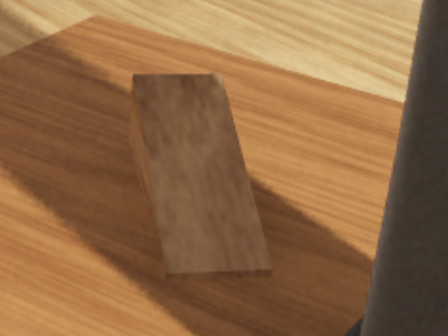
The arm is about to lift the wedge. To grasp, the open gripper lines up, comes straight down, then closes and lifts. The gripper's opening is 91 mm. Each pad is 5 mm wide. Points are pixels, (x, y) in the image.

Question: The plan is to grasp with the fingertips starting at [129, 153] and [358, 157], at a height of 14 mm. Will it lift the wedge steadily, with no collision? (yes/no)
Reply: yes
